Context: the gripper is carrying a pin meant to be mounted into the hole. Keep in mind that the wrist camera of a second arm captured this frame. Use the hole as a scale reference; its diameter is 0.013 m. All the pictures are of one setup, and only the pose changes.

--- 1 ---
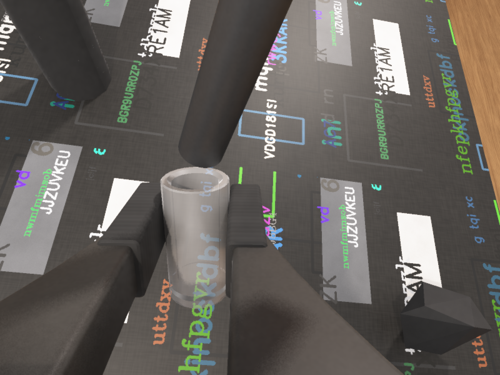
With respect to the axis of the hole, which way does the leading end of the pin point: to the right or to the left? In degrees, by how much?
left, 14.5 degrees
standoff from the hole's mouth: 7.3 mm

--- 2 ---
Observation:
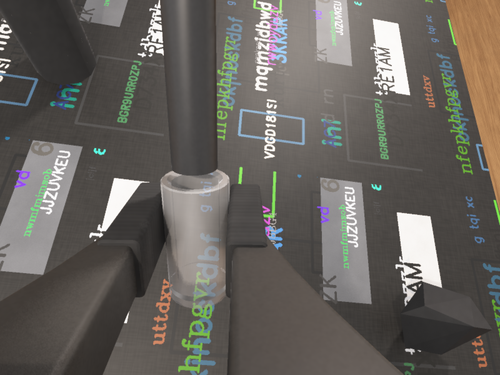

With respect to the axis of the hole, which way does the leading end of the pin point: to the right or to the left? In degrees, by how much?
0.0 degrees
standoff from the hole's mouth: 3.2 mm

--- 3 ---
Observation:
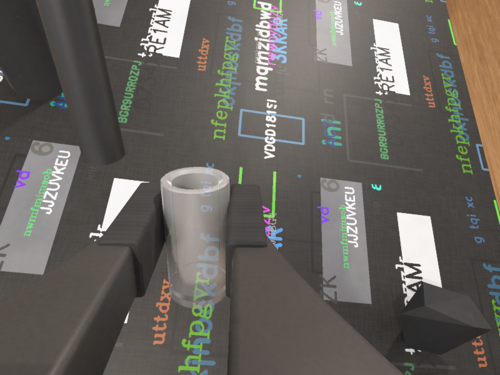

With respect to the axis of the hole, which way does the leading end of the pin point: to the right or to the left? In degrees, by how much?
right, 3.9 degrees
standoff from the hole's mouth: 1.2 mm
